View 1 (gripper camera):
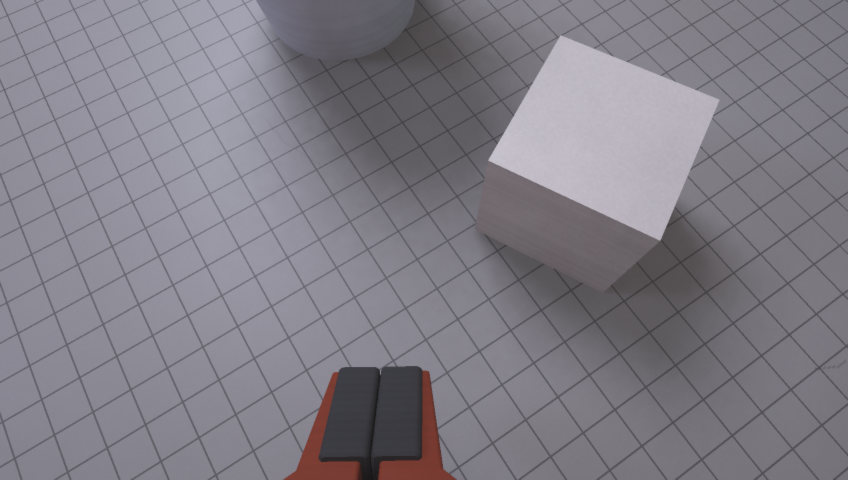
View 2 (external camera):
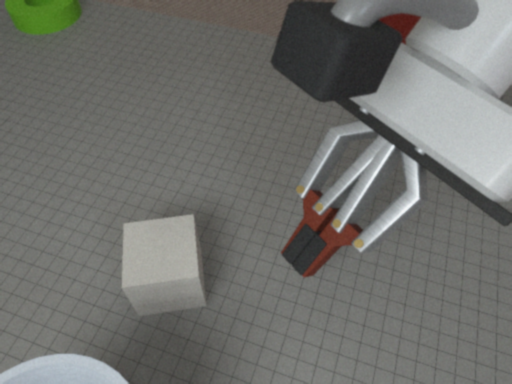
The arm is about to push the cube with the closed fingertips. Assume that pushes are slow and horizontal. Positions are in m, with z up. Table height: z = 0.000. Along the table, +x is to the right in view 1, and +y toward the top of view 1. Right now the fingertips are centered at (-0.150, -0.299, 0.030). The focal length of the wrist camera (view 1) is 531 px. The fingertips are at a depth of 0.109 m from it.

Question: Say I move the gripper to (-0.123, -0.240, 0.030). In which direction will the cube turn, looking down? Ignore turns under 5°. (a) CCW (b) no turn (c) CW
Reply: c

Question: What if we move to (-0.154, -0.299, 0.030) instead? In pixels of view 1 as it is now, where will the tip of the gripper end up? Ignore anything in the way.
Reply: (360, 394)

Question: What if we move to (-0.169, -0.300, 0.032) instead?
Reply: (284, 396)

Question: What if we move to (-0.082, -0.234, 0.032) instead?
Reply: (664, 119)

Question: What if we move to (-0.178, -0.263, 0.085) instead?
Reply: (146, 83)

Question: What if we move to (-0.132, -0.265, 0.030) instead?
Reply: (462, 240)

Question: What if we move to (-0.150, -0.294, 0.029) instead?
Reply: (383, 371)

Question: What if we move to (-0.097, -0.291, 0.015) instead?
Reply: (609, 365)

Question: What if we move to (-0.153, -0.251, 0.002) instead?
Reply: (382, 232)
